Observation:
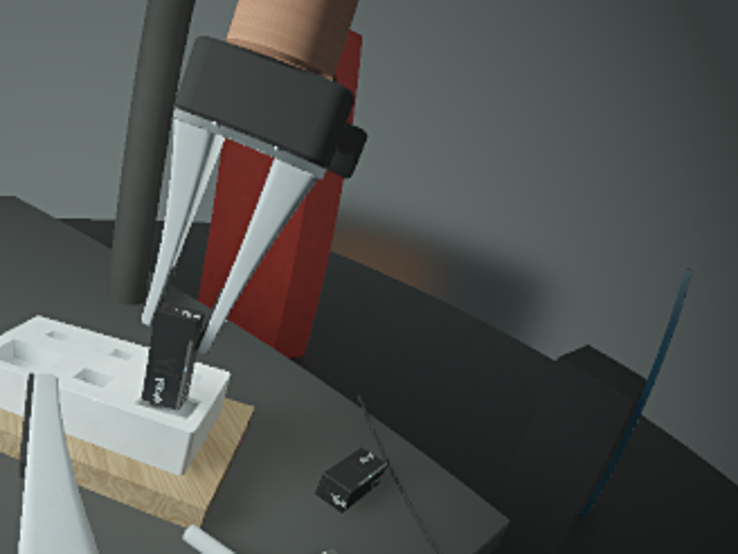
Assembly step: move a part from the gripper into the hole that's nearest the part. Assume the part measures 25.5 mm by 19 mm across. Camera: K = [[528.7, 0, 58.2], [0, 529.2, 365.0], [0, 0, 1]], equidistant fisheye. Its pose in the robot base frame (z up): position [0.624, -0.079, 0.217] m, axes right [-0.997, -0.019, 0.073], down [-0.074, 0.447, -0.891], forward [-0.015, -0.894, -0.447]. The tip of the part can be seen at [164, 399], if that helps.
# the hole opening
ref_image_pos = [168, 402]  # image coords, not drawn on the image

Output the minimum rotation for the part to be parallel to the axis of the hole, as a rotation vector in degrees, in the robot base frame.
[0, 0, 0]
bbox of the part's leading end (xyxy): [141, 388, 186, 411]
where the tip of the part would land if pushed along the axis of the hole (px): [164, 401]

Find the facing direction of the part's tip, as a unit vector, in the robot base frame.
[0.00, 0.00, -1.00]
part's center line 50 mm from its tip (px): [177, 327]

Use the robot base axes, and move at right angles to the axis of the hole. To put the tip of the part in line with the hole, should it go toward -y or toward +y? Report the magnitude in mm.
Hard to tell from this view: somewhere between 7.0 mm -y and 5.0 mm +y. A closer look or another angle would help.
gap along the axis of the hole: 1.8 mm
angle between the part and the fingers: 12°

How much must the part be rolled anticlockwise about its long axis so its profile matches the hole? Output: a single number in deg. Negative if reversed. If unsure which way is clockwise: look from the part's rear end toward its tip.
0
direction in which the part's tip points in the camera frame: [-0.07, 0.89, 0.45]

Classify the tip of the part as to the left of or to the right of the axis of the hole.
left

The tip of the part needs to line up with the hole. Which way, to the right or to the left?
right
